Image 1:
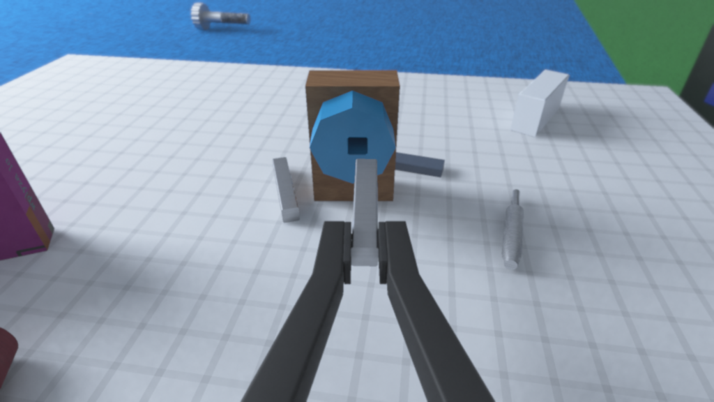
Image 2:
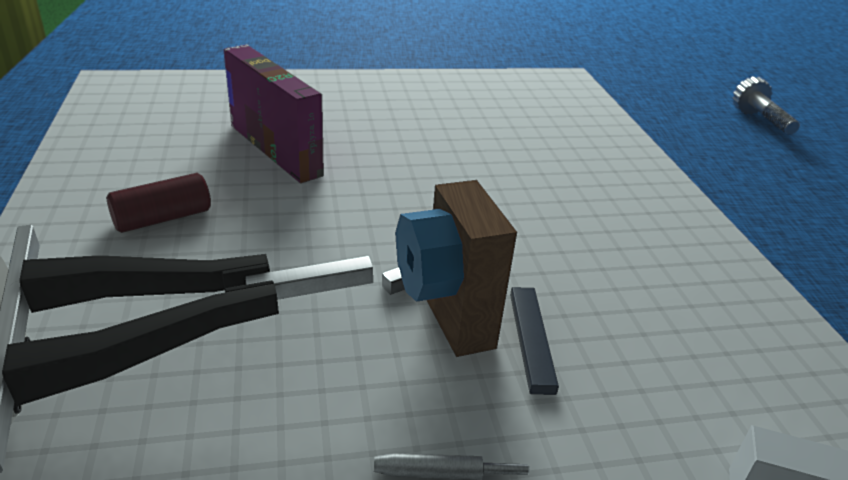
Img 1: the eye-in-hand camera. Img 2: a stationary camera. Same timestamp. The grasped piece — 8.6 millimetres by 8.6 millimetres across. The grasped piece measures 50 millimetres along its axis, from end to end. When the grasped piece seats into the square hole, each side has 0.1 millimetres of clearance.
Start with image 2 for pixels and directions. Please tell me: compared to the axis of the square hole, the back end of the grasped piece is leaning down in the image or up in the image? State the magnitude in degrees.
down, 0.7°

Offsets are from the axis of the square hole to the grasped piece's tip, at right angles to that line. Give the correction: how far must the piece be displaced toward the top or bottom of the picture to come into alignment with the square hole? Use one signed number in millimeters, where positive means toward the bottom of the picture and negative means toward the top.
-2 mm

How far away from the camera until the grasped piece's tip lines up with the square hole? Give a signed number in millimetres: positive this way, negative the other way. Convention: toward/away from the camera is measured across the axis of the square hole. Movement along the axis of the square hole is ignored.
+3

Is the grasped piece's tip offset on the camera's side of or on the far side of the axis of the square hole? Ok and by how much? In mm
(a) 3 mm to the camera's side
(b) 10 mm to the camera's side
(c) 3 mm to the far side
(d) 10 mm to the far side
a

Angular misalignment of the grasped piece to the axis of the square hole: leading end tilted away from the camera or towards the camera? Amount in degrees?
towards, 2.4°

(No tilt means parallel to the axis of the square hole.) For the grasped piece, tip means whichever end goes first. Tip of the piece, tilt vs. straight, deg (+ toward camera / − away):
2.4°
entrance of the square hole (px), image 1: (357, 146)
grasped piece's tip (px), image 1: (366, 167)
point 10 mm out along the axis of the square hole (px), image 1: (357, 157)
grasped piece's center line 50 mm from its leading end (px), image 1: (364, 256)
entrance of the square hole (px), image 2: (409, 258)
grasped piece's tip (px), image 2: (370, 269)
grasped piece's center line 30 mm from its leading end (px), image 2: (298, 281)
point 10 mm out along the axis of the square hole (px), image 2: (387, 262)
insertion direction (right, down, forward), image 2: [0.94, -0.14, 0.31]
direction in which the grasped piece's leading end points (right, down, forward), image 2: [0.95, -0.15, 0.27]
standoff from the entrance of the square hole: 18 mm
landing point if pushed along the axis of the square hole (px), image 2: (412, 263)
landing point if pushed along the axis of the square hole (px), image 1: (365, 145)

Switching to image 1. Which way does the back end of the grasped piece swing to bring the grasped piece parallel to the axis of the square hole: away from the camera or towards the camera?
towards

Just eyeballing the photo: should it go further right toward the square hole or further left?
It should go further left.

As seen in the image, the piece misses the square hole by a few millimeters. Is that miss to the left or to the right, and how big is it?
To the right, 4 mm
